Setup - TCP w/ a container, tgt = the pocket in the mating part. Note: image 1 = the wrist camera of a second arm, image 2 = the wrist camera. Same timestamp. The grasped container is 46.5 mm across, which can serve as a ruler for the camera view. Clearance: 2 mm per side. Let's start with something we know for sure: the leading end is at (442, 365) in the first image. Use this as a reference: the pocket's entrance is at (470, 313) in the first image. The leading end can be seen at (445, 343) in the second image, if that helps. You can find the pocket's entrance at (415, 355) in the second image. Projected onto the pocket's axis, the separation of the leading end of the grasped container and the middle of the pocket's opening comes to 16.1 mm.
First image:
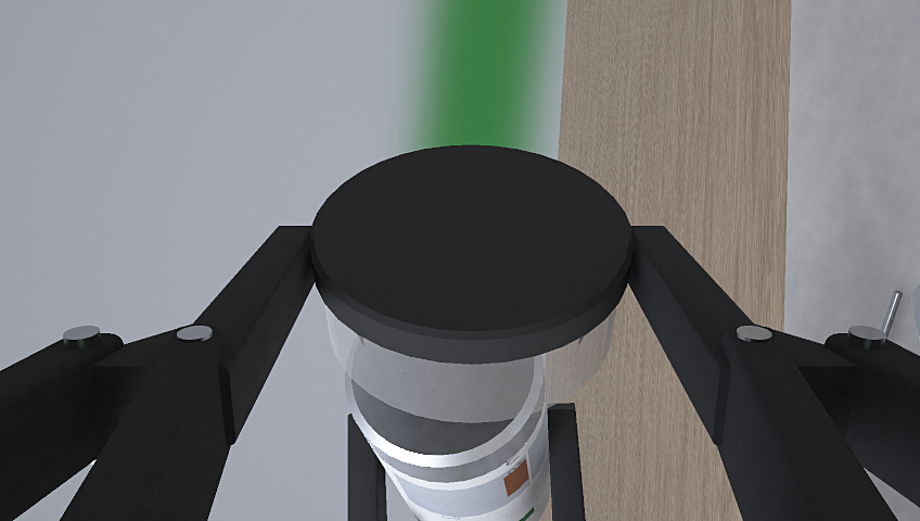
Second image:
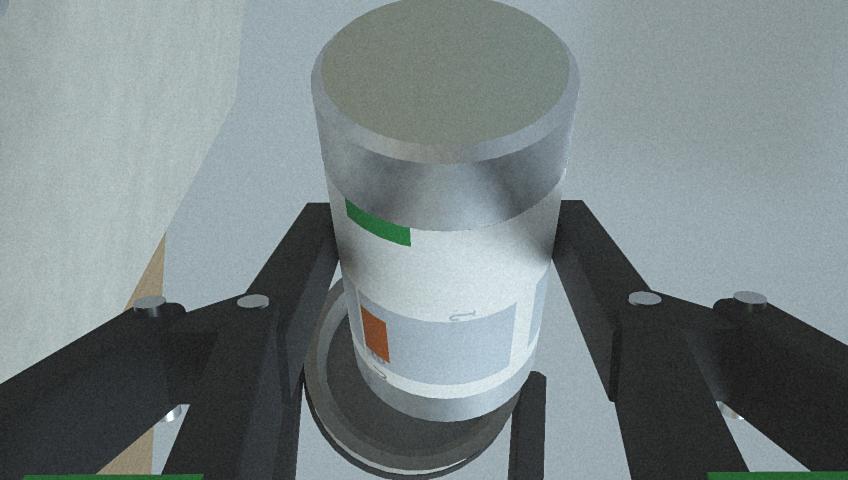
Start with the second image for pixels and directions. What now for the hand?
Swing the container's rear end 5° to the right and 20° toward the bottom of the picture, pivoting on its leading end. Move the container 6.6 mm to the left. Then guide it straight in.
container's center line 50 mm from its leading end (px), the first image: (466, 439)
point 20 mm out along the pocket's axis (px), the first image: (470, 377)
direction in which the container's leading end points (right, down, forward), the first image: [-0.11, -0.53, -0.84]
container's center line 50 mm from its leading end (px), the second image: (444, 211)
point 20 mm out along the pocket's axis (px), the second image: (420, 338)
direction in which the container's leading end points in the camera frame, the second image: [0.02, 0.66, 0.75]
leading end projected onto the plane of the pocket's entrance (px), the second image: (438, 356)
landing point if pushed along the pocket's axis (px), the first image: (440, 313)

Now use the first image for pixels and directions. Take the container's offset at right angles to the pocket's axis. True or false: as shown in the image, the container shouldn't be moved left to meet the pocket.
True

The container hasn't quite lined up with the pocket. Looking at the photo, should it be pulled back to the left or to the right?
It should be pulled back to the right.
